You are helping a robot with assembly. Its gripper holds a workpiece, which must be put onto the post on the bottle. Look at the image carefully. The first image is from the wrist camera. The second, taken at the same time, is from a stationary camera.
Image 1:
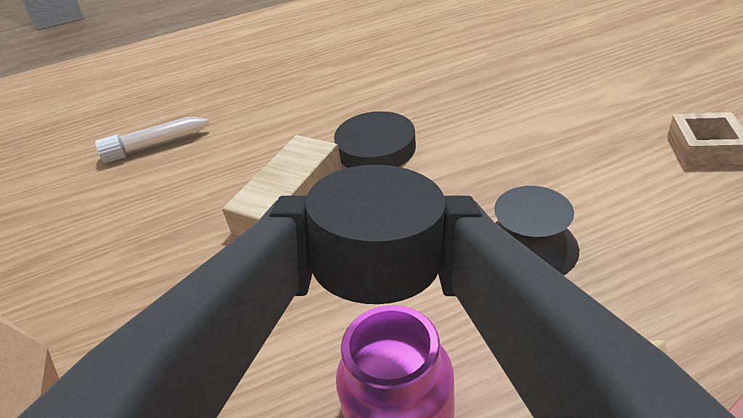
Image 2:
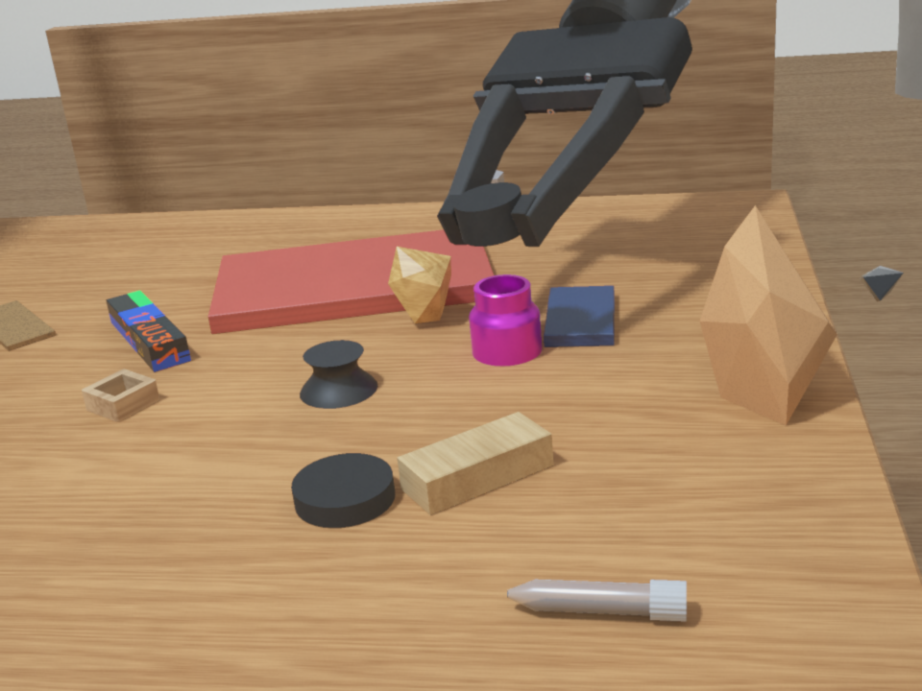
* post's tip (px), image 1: (389, 343)
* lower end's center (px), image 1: (375, 260)
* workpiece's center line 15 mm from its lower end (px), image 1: (375, 218)
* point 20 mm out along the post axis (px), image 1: (384, 304)
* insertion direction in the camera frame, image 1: [0.11, 0.74, 0.66]
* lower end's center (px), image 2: (495, 231)
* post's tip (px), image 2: (502, 284)
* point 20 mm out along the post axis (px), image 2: (499, 252)
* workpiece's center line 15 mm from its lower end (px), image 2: (489, 207)
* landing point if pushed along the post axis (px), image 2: (499, 288)
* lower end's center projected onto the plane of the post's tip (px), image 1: (385, 330)
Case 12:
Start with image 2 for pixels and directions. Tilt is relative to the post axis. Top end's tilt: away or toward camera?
toward
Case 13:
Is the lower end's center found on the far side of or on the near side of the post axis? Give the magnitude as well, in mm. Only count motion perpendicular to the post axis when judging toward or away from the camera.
5.0 mm to the near side
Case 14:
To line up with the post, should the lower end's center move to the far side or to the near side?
far side
